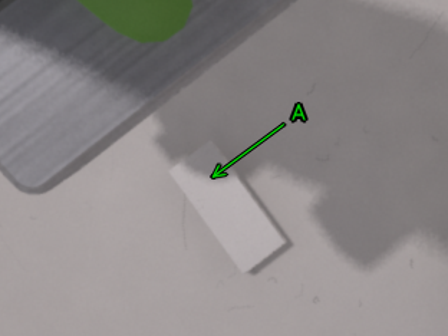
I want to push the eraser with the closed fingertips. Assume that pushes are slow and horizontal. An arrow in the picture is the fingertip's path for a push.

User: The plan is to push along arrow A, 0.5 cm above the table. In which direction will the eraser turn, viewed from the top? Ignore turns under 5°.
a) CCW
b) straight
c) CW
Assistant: a
